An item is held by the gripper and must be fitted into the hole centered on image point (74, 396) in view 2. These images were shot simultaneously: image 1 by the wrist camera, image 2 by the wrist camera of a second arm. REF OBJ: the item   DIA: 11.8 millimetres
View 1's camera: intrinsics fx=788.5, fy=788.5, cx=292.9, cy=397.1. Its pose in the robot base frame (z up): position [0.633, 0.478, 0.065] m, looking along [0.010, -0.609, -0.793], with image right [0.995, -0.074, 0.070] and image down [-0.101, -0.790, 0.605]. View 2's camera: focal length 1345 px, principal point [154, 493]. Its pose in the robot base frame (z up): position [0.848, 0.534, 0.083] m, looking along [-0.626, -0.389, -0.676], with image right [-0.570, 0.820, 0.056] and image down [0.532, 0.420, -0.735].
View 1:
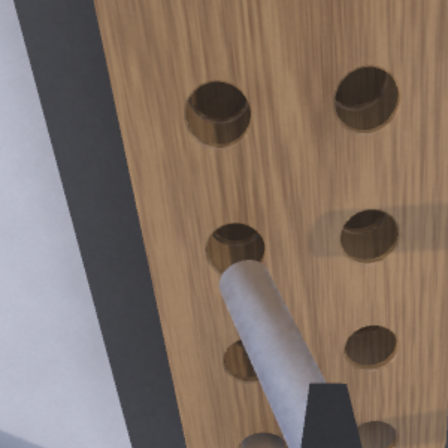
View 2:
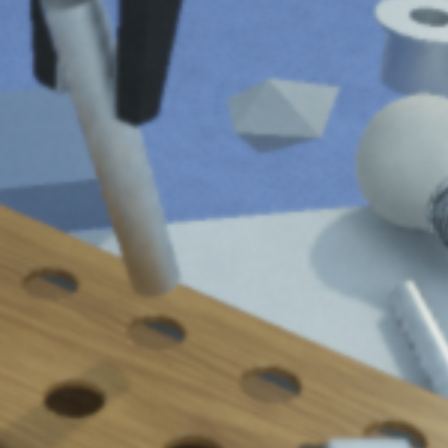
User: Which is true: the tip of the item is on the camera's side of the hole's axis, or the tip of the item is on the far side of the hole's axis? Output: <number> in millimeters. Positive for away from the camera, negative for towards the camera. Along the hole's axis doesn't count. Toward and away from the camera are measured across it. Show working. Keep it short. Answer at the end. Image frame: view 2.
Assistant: View 2: tip at [155, 280], hole at [74, 396]
View 1: tip at [244, 281], hole at [369, 238]
Let g be the gap along the axis, d the offset away from view 2's camera, and s the offset to the right in view 2
s ≈ 17.4 mm
In view 2 it looks 27.4 mm out along the axis: 0.78 g + 0.62 d - 0.02 s = 27.4
In view 1 it looks -29.5 mm across the axis (right is positive): -0.95 d - 0.32 s = -29.5
Solving: g = 15.6 mm, d = 25.2 mm
=> 25.2

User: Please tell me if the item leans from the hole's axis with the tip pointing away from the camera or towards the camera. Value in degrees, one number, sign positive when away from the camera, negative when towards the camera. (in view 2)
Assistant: 6

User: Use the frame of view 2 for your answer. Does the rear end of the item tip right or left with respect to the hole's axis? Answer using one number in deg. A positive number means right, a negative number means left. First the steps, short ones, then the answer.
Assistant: Tip at [155, 280]
50 mm back along its center line: [100, 94]
If it were straight, that would be at [169, 76]
The difference has a component of 68.5 px left
At about 4.87 px/mm, that's 68.5 / 4.87 = 14.1 mm
Its rear end leans asin(14.1 / 50) = 16° that way, so its tip points right
=> -16
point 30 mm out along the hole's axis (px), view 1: [390, 301]
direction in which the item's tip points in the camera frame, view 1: [-0.32, -0.69, 0.65]
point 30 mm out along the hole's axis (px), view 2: [76, 285]
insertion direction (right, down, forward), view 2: [-0.06, 0.73, 0.68]
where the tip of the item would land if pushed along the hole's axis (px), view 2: [152, 334]
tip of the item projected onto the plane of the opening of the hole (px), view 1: [243, 250]
